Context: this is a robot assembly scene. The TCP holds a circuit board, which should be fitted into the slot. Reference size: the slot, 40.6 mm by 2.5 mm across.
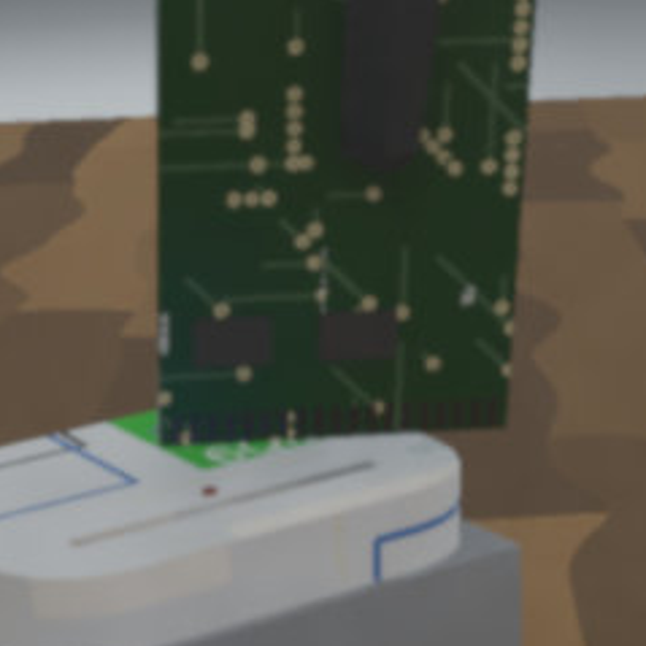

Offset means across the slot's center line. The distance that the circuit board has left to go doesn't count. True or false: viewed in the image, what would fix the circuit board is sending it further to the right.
False
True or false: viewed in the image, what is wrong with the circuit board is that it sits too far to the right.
True
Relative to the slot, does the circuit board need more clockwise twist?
No.
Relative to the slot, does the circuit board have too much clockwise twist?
Yes.
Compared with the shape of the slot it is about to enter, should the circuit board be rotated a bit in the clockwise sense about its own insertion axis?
No
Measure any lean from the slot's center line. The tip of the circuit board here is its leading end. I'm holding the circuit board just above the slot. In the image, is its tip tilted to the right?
No
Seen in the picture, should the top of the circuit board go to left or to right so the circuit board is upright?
left
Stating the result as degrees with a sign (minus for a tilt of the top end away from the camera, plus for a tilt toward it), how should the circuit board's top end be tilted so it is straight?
-6°
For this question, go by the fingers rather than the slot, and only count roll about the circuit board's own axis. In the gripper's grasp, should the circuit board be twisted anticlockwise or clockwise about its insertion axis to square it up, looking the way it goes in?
Anticlockwise
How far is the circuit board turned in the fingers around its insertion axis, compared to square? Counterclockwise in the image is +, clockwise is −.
-23°
